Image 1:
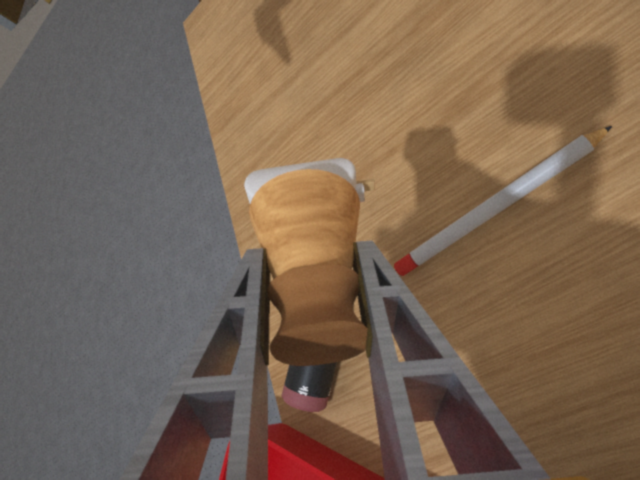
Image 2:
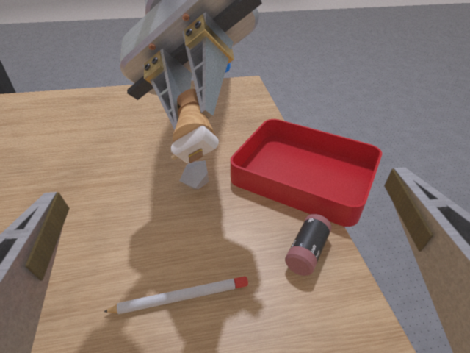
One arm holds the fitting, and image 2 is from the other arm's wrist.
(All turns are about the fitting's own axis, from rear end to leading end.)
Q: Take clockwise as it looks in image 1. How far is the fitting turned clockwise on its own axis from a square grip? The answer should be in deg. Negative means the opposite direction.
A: -4

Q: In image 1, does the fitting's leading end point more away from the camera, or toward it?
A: Away
